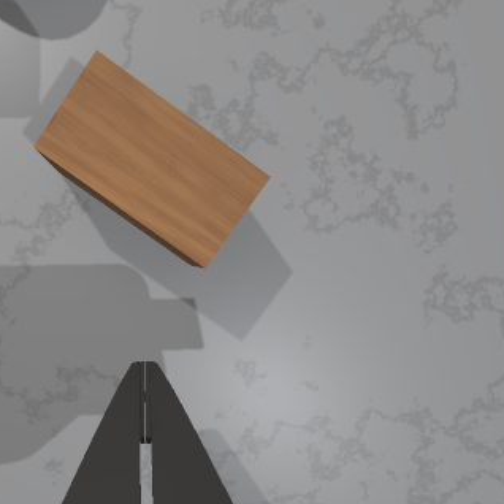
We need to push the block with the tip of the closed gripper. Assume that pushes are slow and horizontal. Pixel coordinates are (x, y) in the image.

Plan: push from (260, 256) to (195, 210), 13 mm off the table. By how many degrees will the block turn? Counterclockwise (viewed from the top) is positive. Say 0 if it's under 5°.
0
